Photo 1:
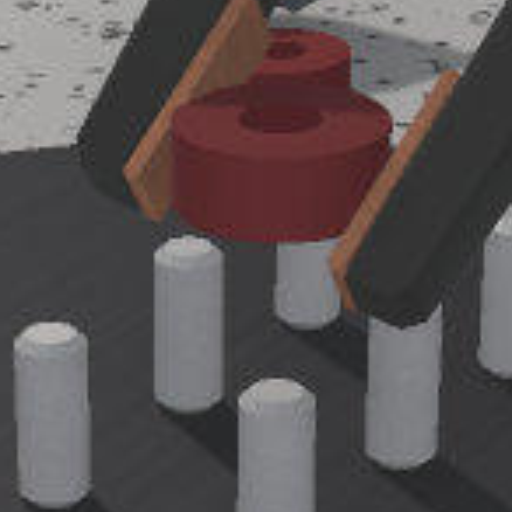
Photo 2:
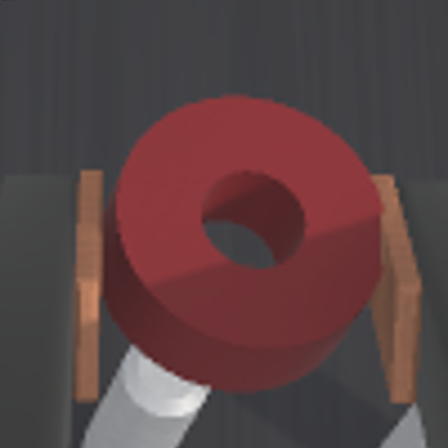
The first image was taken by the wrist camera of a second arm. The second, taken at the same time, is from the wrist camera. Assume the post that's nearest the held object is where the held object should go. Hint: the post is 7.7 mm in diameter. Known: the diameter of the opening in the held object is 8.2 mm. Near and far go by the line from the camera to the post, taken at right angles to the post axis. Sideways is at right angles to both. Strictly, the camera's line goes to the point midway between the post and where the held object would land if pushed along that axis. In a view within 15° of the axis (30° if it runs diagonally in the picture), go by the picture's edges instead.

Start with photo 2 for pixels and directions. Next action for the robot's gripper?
It's lined up and straight, so guide it straight on.
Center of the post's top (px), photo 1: (277, 390)
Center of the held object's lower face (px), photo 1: (279, 203)
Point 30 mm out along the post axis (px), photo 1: (281, 103)
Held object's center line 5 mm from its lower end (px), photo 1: (280, 154)
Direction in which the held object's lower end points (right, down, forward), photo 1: [0.03, 0.88, 0.48]
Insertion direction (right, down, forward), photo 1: [0.03, 0.88, 0.48]
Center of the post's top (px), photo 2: (169, 369)
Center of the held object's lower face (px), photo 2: (226, 267)
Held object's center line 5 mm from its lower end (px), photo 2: (242, 239)
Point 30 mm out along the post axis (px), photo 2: (258, 211)
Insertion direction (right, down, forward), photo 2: [-0.23, 0.49, 0.84]
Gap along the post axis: 0.0199 m
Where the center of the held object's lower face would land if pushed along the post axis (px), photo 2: (169, 368)
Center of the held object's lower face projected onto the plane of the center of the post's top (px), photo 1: (276, 390)
